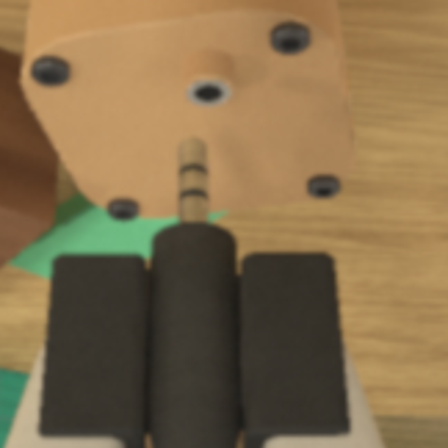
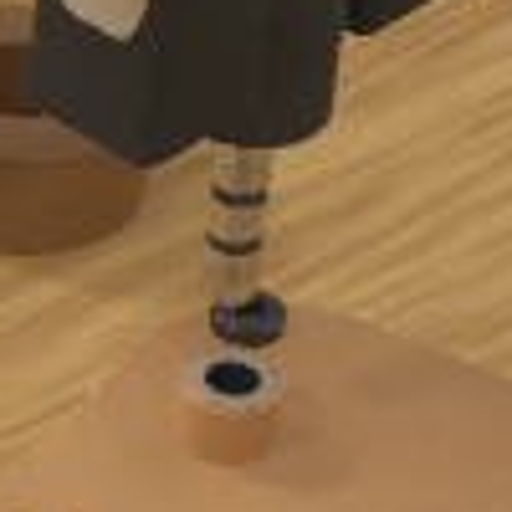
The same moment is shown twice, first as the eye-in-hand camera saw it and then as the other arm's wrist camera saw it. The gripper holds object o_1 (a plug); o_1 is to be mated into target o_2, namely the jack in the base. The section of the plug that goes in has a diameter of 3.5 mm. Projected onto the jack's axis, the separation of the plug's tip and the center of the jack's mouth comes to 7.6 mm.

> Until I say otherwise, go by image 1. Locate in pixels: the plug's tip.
(193, 143)
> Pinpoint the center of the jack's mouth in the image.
(208, 93)
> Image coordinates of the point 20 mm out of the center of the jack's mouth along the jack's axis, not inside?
(210, 234)
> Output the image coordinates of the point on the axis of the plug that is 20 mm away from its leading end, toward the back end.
(193, 291)
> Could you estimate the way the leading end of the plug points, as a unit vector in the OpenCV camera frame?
[0.00, -0.77, 0.63]
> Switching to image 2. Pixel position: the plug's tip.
(227, 295)
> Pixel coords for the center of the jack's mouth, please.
(232, 379)
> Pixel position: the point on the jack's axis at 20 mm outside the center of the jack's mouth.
(275, 118)
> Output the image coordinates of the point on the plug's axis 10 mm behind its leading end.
(243, 160)
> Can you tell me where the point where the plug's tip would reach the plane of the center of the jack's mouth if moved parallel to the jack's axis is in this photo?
(212, 391)
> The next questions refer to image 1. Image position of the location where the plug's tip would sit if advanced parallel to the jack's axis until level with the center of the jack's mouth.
(193, 92)
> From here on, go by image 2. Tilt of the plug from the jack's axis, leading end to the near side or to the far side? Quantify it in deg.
1 degree to the near side
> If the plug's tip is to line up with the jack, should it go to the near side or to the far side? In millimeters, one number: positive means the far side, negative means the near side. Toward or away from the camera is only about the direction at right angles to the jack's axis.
1.5
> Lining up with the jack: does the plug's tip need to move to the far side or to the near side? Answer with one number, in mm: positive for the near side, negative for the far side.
-1.5
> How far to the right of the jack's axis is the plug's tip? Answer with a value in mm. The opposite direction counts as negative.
-1.2
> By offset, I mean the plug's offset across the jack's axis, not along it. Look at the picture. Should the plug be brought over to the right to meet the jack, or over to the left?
right
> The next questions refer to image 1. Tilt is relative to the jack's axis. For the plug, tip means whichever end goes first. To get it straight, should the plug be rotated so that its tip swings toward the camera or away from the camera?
Toward the camera
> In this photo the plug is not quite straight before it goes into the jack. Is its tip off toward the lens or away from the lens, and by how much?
Away from the lens, 2°
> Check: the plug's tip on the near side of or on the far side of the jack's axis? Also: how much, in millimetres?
0.1 mm to the near side
